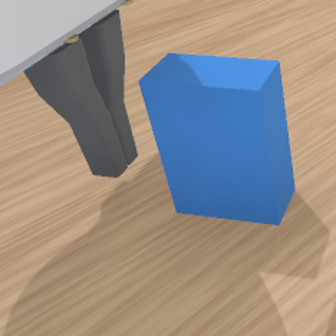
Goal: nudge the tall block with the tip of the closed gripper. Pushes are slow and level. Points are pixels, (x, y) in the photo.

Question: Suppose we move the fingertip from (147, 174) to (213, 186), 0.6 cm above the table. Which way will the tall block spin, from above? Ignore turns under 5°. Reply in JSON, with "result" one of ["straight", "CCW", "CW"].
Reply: {"result": "straight"}
